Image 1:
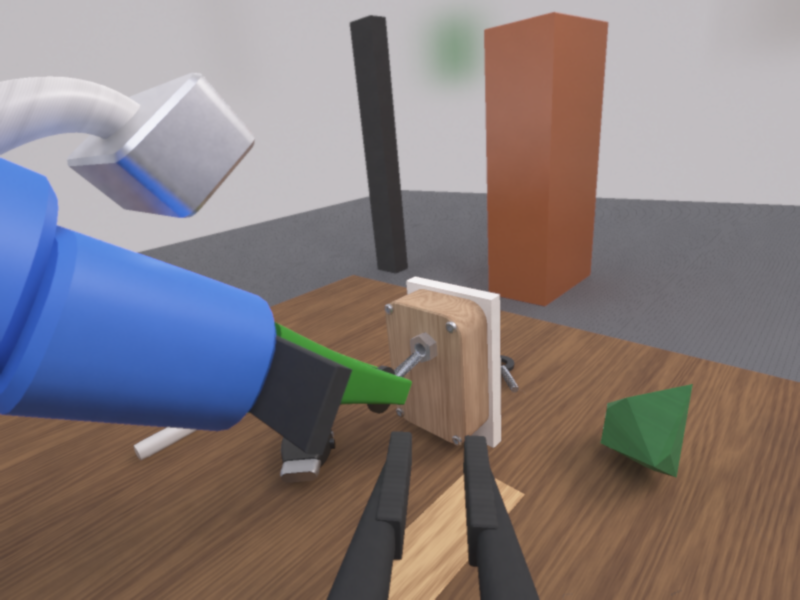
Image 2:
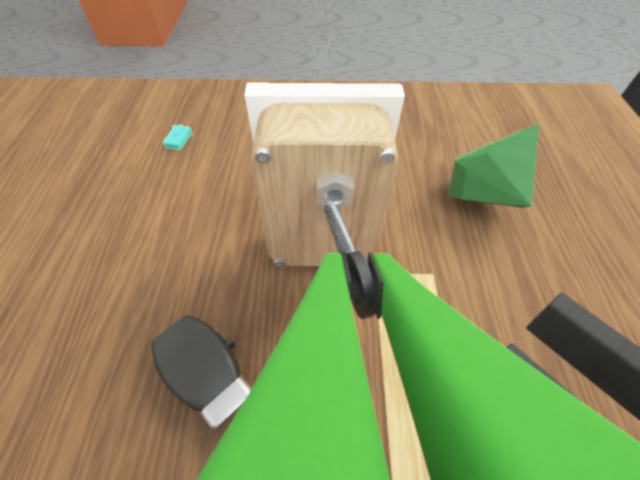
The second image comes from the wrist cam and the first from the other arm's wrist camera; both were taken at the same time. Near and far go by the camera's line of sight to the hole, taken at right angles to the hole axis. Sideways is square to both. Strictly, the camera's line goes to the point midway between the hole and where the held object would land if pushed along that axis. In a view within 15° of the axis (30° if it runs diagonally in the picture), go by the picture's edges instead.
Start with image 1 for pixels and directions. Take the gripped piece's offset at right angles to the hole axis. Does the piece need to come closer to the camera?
Yes.
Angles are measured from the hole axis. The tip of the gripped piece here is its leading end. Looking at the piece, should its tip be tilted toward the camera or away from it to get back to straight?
toward
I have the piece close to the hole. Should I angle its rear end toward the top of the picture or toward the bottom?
Top
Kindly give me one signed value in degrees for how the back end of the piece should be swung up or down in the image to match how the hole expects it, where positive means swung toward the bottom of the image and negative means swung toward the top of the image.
-7°
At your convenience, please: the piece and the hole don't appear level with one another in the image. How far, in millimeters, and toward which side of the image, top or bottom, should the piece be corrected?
Toward the top, 2.4 mm
